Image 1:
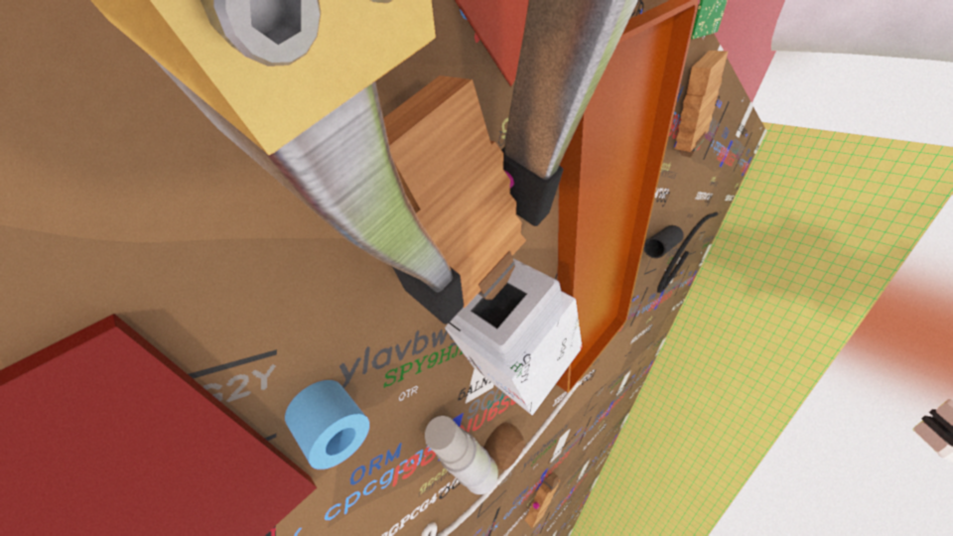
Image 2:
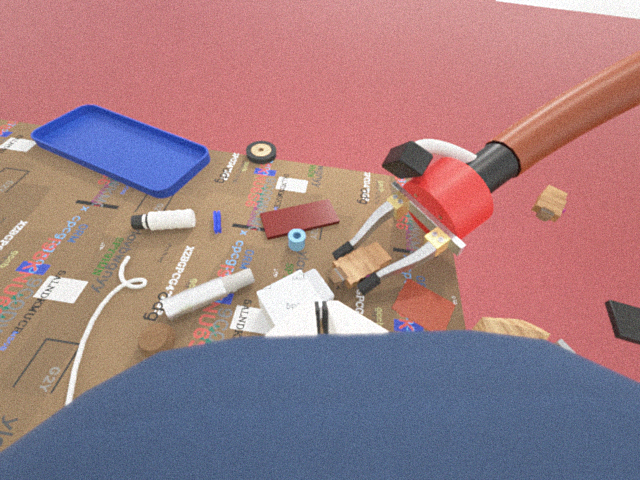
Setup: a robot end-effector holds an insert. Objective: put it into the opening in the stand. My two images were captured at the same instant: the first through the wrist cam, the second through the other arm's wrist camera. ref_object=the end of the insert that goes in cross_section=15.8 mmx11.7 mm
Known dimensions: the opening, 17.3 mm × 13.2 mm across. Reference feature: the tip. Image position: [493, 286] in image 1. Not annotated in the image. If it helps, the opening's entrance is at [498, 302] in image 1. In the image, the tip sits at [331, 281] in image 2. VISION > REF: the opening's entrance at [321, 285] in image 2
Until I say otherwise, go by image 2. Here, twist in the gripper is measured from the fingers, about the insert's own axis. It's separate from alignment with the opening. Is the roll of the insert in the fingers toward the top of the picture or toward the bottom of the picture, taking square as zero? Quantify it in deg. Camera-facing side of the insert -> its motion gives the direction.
0°

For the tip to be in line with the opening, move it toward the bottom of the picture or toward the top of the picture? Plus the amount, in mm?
up, 0.1 mm

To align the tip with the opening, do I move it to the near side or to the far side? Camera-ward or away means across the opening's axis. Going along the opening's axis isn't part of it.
far side

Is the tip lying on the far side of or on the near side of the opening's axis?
near side
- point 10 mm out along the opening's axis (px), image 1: [492, 287]
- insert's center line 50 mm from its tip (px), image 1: [445, 176]
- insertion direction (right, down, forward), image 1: [0.28, 0.60, 0.75]
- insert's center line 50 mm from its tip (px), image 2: [369, 259]
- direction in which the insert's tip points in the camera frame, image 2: [-0.84, 0.40, -0.37]
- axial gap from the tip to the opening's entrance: 10.9 mm
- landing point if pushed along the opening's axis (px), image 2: [322, 285]
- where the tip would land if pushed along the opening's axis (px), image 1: [500, 302]

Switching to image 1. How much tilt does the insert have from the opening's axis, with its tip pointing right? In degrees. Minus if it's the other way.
0

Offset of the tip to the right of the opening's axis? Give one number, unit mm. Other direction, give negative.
0.6
